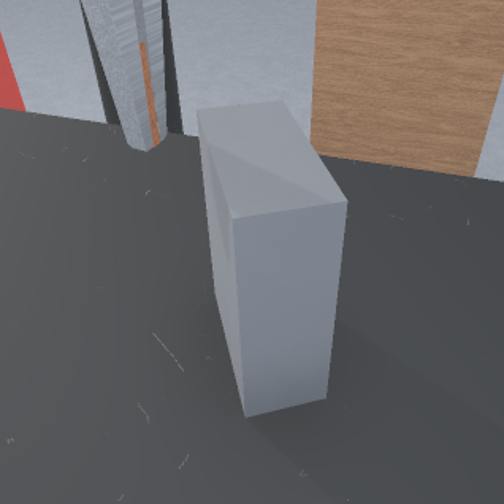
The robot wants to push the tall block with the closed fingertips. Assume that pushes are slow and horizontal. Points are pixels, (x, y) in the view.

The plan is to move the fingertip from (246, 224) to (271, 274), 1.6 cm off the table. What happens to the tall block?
It slides, and turns clockwise by about 5° (seen from above).
